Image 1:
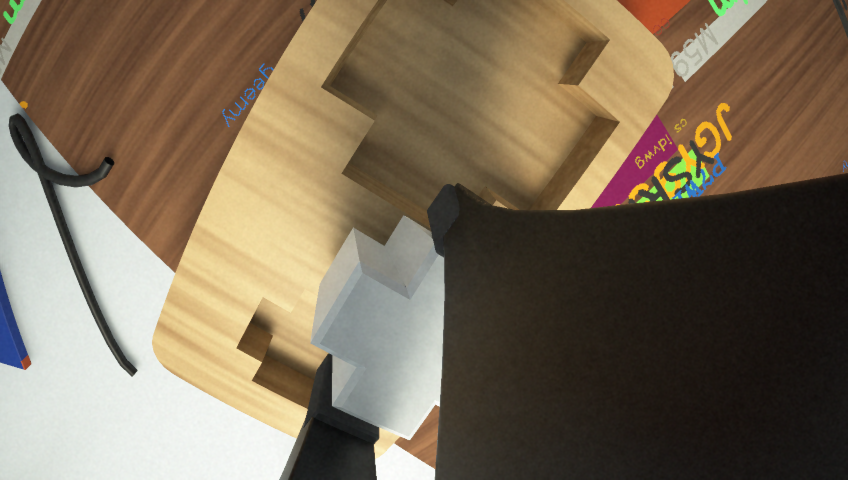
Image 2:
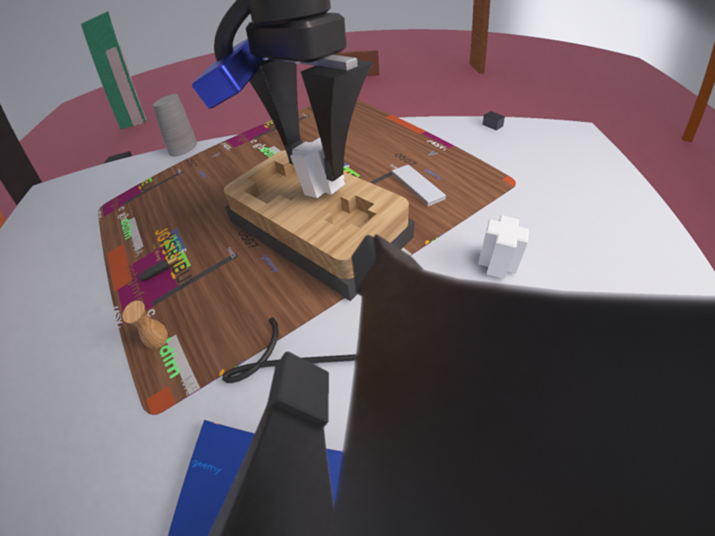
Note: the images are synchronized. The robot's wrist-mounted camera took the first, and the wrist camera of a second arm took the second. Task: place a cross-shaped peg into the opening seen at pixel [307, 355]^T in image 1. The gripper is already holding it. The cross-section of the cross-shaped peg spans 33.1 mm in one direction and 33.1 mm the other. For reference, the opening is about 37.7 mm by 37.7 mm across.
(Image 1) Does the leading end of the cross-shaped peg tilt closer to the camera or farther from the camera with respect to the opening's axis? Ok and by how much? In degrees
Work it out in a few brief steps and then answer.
Leading end at (394, 288)
30 mm back along its center line: (414, 333)
If it were straight, that would be at (394, 361)
The difference has a component of 28.6 px closer to the camera
At about 4.49 px/mm, that's 28.6 / 4.49 = 6.4 mm
Its back end leans asin(6.4 / 30) = 12° that way, so its leading end points farther from the camera
Final answer: 12° farther
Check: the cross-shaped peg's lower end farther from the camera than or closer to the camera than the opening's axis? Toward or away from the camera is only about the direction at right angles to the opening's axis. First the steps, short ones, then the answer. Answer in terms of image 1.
Image 1: leading end at (394, 288), opening at (307, 355)
Image 2: leading end at (325, 187), opening at (349, 211)
Let g be the gap along the axis, d the offset away from image 1's camera, and s the offset to the right in image 1
s ≈ 19.6 mm
In image 1 it looks -21.7 mm out along the axis: 0.61 g + 0.79 d - 0.1 s = -21.7
In image 2 it looks 22.5 mm out along the axis: 0.77 g - 0.26 d + 0.59 s = 22.5
Solving: g = 4.6 mm, d = -28.5 mm
Final answer: closer
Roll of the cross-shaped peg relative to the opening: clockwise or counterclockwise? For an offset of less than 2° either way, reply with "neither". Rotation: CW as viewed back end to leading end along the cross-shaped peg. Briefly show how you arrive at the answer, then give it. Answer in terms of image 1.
Across its leading end, its midline runs from (363, 338) to (427, 235)
Matched to the opening, that would run from (363, 338) to (427, 235)
So it's rolled about 0°
Final answer: neither
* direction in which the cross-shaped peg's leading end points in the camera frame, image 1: [-0.18, -0.17, 0.97]
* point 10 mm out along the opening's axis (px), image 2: (348, 201)
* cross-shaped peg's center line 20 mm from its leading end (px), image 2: (318, 166)
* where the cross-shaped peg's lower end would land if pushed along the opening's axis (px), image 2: (325, 191)
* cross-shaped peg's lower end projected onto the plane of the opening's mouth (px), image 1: (394, 280)
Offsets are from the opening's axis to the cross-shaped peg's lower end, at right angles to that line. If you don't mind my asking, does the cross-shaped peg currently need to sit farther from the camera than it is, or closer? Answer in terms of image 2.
closer
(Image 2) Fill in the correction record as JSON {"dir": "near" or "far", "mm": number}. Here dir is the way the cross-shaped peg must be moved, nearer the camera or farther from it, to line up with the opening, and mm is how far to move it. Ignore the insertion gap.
{"dir": "near", "mm": 30.2}
